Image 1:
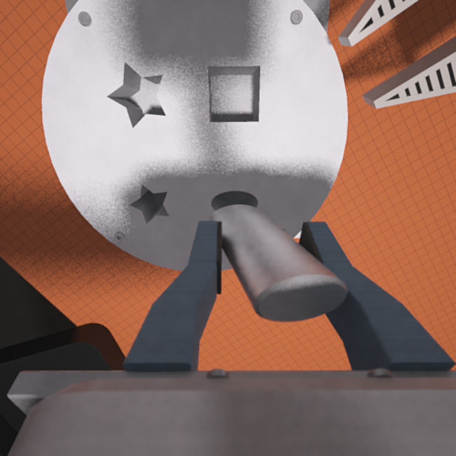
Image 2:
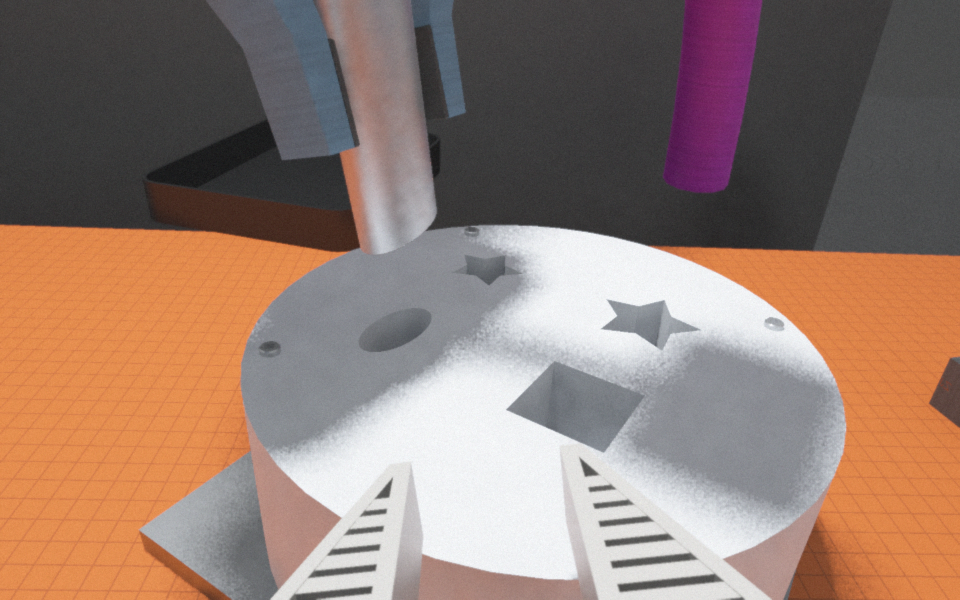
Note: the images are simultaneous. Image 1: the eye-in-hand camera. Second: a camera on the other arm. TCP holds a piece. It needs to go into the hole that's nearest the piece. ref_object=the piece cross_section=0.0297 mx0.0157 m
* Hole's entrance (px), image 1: [234, 203]
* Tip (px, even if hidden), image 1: [236, 218]
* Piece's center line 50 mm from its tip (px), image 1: [270, 259]
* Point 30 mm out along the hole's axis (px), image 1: [236, 218]
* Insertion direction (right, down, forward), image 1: [-0.02, -0.36, 0.93]
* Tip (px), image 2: [400, 230]
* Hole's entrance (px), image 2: [396, 328]
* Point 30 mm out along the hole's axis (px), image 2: [394, 243]
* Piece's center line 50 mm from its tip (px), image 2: [371, 61]
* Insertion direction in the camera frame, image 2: [-0.04, 0.87, 0.49]
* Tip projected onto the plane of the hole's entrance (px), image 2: [401, 329]
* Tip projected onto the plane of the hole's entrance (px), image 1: [233, 200]

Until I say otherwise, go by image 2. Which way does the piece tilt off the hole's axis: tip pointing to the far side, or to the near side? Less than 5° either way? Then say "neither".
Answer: Far side

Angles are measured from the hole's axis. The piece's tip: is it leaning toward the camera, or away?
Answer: away

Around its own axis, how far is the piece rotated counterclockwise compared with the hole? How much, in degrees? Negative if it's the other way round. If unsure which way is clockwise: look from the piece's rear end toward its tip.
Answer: -1

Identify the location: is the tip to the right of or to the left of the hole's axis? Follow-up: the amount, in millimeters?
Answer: Right, 1.6 mm

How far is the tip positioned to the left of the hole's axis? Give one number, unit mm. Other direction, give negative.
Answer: -1.6

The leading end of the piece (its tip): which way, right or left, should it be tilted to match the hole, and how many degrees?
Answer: Left, 7°

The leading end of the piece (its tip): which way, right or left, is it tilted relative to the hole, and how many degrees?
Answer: Right, 7°

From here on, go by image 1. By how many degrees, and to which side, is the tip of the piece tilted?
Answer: 12° to the left

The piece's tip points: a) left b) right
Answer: a
